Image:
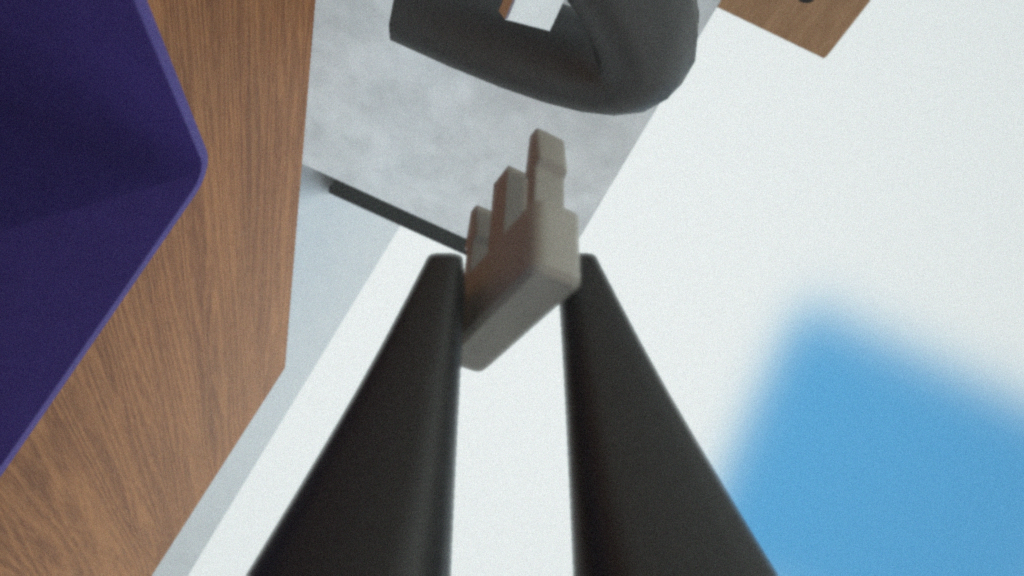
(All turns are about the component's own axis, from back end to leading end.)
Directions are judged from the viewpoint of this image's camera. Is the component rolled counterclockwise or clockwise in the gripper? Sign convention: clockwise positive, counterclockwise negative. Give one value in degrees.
30
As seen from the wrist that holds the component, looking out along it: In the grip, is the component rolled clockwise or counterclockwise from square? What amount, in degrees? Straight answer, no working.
30° clockwise
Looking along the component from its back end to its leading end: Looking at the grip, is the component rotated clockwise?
yes
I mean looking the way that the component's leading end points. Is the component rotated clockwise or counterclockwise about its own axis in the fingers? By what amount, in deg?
30° clockwise
